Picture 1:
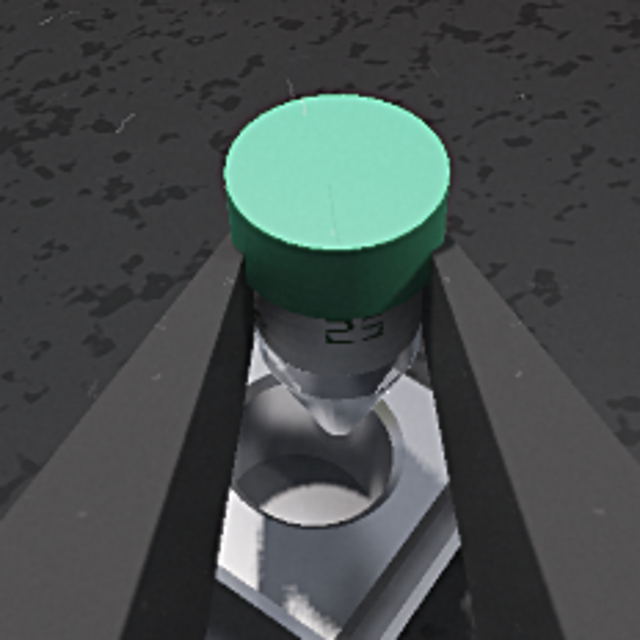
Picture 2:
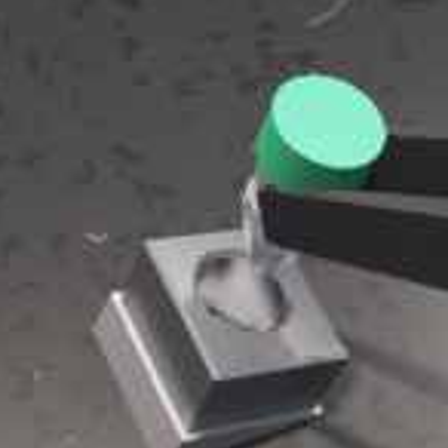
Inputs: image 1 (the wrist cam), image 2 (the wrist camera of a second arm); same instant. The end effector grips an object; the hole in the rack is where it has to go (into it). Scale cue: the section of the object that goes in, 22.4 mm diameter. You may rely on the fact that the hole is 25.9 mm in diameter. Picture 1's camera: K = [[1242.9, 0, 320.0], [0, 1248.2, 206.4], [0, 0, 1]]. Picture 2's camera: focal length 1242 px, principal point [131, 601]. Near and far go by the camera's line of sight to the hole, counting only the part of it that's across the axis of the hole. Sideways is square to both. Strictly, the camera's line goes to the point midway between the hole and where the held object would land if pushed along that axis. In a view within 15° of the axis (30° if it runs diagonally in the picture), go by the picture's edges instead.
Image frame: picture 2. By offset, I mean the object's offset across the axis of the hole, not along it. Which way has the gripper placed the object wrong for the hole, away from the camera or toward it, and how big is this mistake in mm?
Away from the camera, 3.6 mm.
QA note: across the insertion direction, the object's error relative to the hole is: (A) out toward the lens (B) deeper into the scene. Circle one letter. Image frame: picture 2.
B
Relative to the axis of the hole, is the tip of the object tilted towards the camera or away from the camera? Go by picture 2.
Away
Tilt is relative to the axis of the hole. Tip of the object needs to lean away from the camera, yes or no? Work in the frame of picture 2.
No
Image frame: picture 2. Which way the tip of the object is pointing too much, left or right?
It points too much to the right.
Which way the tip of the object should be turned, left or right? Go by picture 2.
It should be turned to the left.
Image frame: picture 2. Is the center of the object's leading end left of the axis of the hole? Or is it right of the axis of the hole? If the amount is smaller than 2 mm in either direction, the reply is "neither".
neither
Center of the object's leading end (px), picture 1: [339, 419]
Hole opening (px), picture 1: [311, 444]
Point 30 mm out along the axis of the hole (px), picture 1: [330, 319]
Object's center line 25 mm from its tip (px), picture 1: [338, 310]
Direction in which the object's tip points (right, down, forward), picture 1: [0.02, 0.71, 0.71]
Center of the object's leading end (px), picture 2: [259, 264]
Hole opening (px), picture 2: [244, 289]
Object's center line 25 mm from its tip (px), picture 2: [291, 200]
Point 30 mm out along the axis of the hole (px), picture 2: [287, 207]
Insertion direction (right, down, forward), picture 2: [-0.28, 0.46, 0.84]
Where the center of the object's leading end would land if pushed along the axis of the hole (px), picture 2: [250, 282]
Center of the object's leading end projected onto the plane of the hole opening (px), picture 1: [334, 445]
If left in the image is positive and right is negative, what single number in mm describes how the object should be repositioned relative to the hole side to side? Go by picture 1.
+3.6 mm
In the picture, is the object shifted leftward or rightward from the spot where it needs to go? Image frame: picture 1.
It's shifted rightward.
